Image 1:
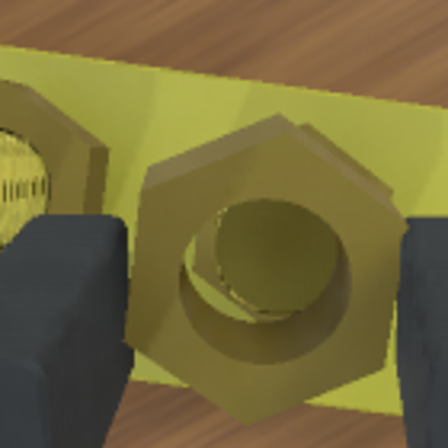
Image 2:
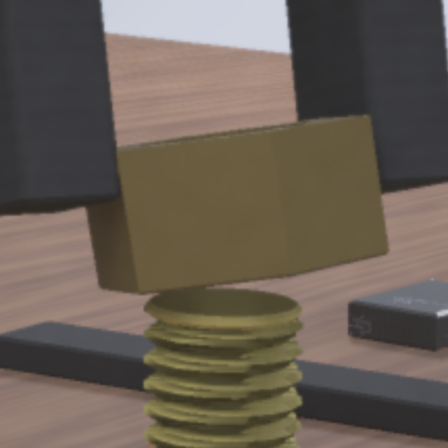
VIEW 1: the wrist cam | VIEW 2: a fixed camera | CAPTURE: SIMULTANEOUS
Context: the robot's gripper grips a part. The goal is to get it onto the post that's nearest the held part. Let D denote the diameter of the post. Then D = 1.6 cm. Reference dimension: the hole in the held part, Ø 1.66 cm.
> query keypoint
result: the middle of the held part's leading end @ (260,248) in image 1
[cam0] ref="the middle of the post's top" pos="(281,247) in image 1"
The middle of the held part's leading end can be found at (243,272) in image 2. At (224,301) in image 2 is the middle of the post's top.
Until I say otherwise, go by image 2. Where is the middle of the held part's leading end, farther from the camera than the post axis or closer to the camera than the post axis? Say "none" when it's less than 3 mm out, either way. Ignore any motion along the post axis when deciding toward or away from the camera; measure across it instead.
none
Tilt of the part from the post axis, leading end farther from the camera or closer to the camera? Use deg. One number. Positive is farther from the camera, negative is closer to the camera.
-6.3
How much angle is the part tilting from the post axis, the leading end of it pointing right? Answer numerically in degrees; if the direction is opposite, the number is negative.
9.7
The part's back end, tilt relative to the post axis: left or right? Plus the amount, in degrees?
left, 9.7°
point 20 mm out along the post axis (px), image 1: (270,263)
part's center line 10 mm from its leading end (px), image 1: (264,273)
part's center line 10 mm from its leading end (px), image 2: (228,171)
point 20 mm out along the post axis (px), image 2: (227,97)
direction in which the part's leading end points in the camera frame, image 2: [0.13, 0.97, 0.20]
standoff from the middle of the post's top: 2.9 mm
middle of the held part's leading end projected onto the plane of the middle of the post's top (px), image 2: (243,300)
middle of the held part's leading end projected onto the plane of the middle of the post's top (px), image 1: (262,246)
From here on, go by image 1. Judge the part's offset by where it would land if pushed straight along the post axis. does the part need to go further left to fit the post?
no
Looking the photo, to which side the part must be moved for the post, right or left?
Right
